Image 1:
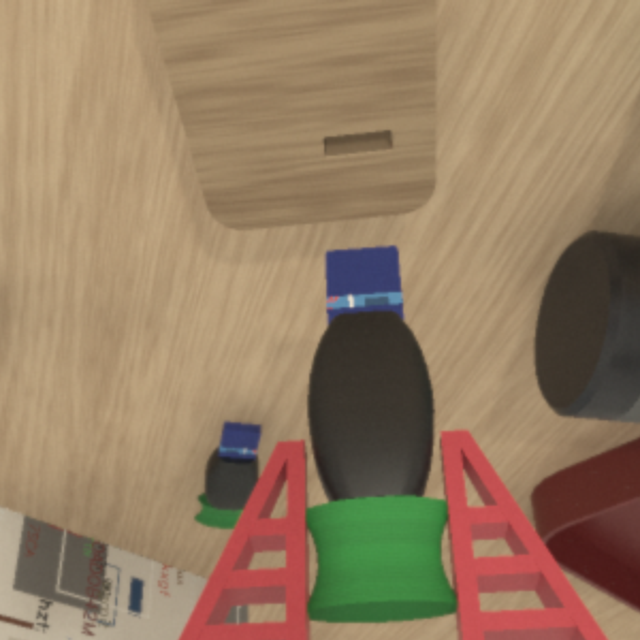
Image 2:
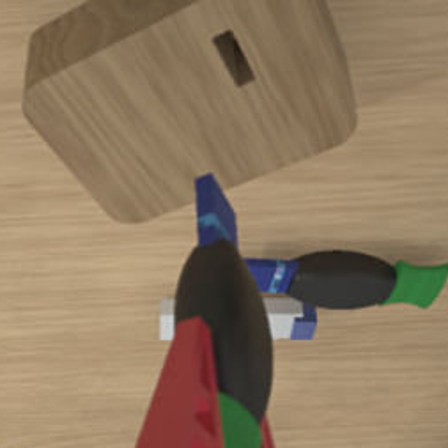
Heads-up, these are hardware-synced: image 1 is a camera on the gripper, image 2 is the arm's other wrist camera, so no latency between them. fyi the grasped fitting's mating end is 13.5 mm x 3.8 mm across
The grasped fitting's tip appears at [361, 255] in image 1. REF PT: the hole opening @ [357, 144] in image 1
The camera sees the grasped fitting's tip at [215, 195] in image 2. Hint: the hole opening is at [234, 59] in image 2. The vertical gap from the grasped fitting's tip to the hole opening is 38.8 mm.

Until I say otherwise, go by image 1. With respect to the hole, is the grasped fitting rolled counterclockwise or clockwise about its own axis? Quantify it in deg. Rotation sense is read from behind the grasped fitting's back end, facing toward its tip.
2° clockwise
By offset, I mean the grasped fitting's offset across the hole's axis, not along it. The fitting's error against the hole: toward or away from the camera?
Toward
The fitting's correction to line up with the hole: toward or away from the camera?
Away
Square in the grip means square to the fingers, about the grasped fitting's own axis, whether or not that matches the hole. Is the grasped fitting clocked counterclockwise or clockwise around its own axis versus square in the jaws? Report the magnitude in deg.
0°
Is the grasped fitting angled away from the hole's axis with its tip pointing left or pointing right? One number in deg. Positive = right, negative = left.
0
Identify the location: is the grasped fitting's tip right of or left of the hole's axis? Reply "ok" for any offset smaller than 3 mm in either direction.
ok
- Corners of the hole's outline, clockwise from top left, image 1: [322, 138], [391, 130], [392, 150], [325, 157]
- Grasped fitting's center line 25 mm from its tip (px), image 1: [367, 362]
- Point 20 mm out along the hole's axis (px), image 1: [361, 211]
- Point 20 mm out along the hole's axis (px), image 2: [239, 120]
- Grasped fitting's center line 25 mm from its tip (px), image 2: [221, 290]
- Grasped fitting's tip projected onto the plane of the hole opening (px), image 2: [208, 73]
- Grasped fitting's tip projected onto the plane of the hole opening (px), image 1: [353, 116]
